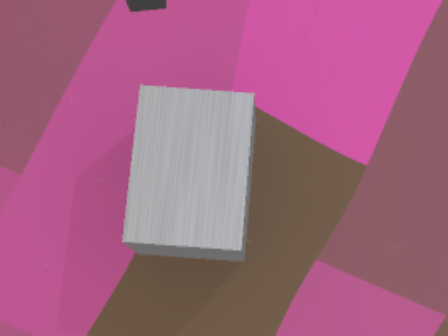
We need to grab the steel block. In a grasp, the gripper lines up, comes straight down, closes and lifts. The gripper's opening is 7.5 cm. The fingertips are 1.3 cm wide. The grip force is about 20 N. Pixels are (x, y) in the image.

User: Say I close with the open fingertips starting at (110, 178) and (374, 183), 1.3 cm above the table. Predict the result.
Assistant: It's held firmly, and lifts cleanly.
